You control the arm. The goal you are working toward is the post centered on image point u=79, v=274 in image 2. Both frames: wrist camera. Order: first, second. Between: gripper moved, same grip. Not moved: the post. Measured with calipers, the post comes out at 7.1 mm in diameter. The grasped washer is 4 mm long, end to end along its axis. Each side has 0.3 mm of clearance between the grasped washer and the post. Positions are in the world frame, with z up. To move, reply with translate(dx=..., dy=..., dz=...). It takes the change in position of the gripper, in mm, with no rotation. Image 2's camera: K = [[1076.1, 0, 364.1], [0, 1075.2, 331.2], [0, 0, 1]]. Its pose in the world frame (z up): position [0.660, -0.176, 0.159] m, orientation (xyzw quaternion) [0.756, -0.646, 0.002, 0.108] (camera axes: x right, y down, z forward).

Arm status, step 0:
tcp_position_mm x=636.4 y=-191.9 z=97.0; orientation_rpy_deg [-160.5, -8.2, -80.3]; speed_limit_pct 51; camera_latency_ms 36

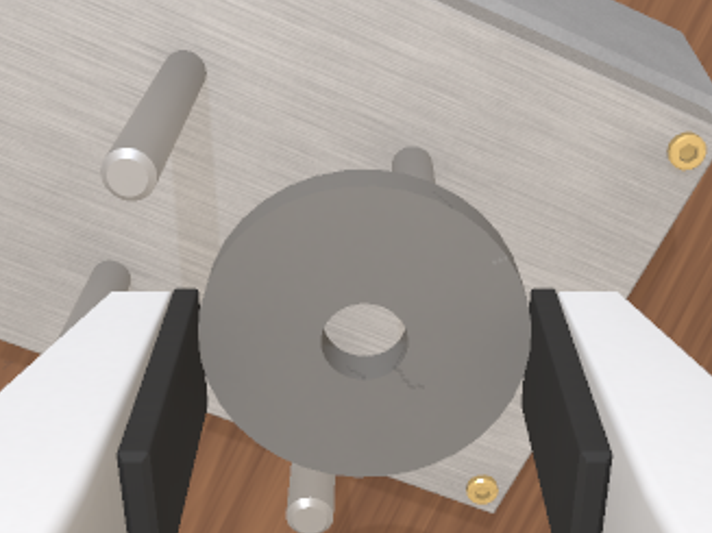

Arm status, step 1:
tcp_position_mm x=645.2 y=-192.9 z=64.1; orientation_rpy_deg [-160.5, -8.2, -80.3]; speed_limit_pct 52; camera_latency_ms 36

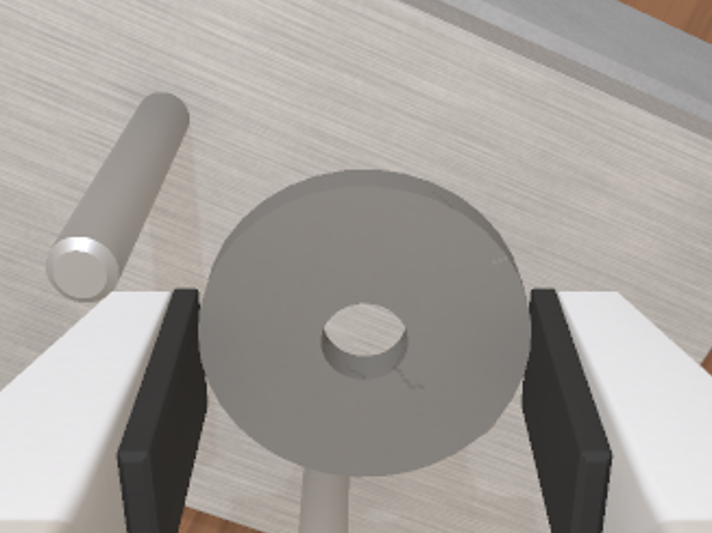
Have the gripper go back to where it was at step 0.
translate(dx=-8.8, dy=1.0, dz=32.9)
